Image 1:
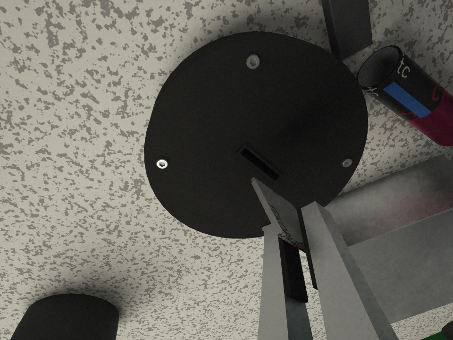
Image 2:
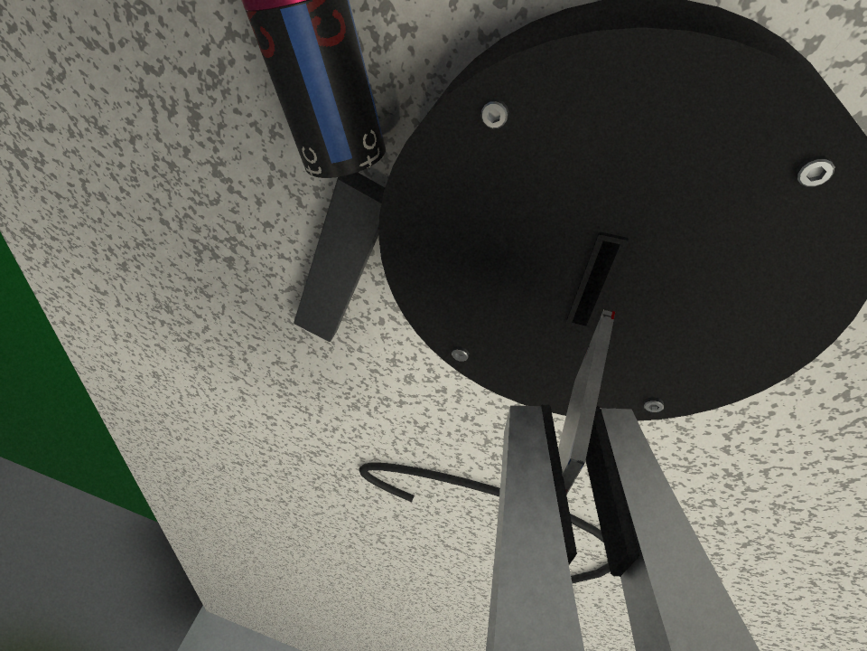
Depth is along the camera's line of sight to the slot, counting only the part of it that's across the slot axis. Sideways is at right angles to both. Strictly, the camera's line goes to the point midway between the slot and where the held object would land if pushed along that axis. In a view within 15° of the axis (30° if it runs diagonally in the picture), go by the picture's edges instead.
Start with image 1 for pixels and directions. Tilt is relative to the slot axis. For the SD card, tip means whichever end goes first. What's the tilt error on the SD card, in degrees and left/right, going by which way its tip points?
3.4° left
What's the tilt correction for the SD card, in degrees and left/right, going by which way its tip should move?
3.4° right
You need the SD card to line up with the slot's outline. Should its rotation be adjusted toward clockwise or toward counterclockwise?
It should be adjusted toward clockwise.
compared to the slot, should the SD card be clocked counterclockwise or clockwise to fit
clockwise
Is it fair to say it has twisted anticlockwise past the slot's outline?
Yes
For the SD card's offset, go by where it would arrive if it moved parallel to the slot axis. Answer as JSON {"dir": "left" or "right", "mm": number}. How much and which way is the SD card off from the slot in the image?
{"dir": "left", "mm": 1}
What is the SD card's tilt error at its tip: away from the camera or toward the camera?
The tip is off by 5.2° away from the camera.
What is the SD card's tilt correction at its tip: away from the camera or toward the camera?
The tip needs 5.2° toward the camera.
